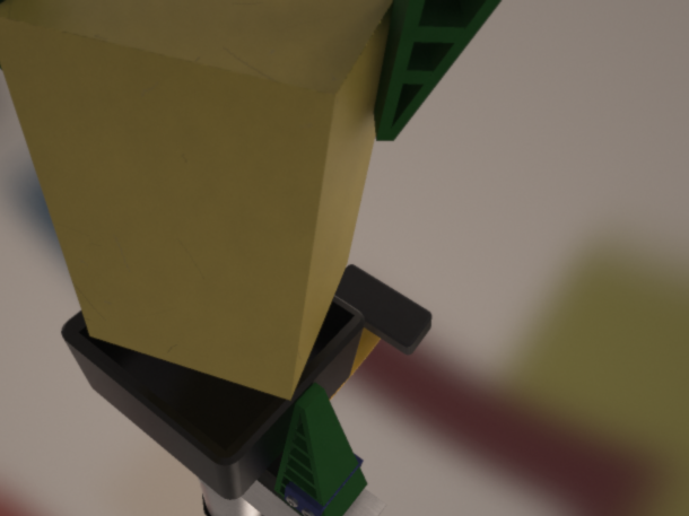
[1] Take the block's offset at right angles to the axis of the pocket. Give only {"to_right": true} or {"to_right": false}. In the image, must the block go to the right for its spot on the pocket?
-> {"to_right": false}

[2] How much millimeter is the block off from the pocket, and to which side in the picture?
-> 3.9 mm to the right

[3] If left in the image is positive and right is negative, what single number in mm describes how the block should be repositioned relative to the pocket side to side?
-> +3.9 mm

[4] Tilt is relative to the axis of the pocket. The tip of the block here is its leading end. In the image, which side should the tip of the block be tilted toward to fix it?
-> Right

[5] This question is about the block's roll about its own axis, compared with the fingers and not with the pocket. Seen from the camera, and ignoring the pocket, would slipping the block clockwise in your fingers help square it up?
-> No

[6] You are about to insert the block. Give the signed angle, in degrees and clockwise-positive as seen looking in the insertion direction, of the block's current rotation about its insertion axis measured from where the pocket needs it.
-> -20°

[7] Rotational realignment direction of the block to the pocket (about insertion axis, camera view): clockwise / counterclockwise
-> clockwise

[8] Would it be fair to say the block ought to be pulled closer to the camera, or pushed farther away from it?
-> pushed

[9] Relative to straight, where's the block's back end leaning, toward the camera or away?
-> It's leaning away from the camera.

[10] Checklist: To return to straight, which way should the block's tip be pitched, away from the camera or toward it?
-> The tip should be pitched 7° away from the camera.
